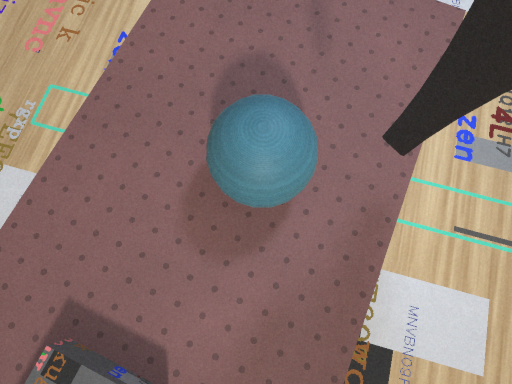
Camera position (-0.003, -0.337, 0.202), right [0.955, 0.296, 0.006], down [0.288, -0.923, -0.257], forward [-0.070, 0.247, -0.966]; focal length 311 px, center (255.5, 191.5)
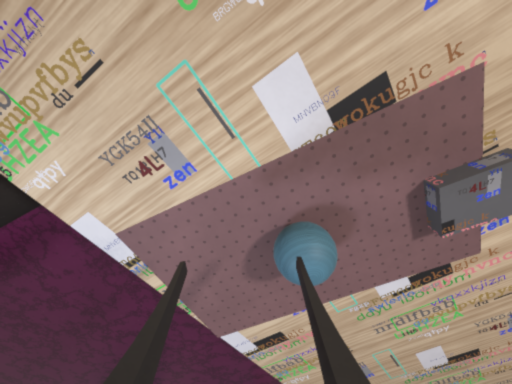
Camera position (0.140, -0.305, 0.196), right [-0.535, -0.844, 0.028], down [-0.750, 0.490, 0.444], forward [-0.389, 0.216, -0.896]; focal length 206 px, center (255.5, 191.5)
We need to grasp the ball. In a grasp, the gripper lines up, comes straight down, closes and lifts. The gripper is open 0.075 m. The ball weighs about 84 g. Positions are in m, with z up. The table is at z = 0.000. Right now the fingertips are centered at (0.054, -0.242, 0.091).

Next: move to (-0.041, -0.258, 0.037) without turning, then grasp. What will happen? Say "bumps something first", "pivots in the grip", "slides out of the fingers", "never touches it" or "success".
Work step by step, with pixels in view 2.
Open fingertips: (270, 274) and (339, 271)
Their height above the table: 0.037 m
Way in: clear.
The fingers overlap it by 0.021 m from their tips.
They meet a corner or a slope.
That's too steep for friction to hold.
Answer: slides out of the fingers
